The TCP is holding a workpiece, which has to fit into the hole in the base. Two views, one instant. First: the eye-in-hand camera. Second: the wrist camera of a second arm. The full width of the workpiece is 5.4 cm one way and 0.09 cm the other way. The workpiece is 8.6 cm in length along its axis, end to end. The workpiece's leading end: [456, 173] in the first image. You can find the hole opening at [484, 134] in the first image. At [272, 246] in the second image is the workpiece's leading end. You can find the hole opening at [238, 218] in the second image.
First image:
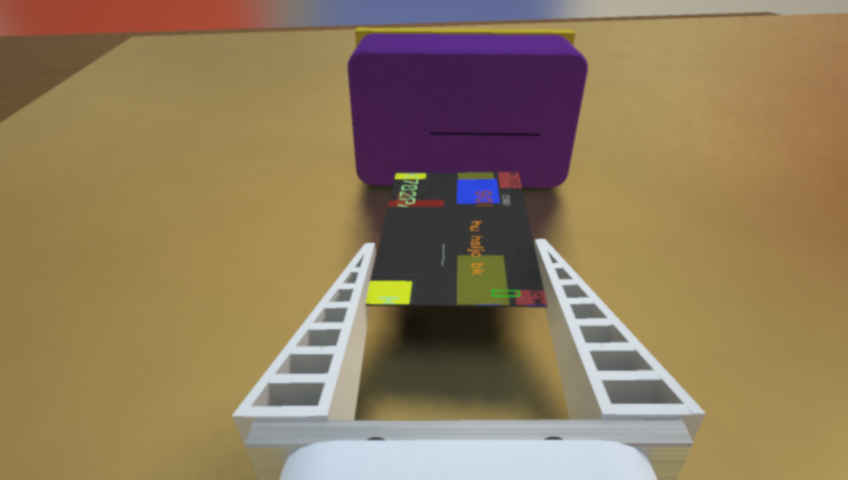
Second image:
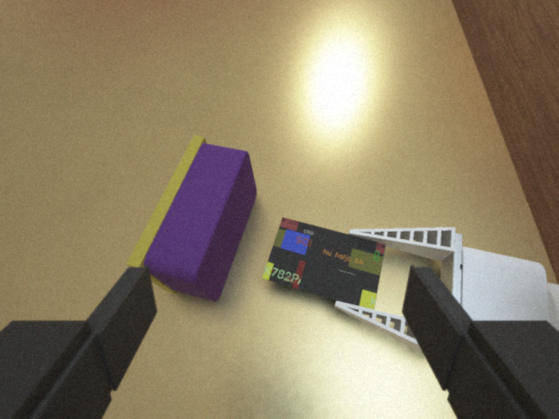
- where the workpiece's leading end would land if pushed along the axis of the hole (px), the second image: [233, 237]
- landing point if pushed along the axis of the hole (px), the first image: [454, 143]
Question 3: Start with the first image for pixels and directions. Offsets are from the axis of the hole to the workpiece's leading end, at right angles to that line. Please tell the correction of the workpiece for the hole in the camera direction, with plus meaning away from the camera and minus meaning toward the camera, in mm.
-2.5 mm
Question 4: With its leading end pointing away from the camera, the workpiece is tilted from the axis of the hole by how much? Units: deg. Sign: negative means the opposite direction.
0
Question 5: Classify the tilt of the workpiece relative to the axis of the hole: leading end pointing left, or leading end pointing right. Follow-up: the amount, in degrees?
right, 2 degrees
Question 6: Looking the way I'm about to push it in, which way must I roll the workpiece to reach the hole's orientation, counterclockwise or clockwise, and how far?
Clockwise, 3°.
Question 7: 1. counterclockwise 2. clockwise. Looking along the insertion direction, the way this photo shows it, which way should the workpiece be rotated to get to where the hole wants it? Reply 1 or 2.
2
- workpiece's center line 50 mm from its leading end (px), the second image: [333, 263]
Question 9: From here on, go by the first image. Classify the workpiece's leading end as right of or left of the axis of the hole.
left
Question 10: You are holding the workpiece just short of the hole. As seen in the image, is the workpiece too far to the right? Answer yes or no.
No
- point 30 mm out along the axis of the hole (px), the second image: [272, 226]
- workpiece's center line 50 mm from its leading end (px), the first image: [455, 237]
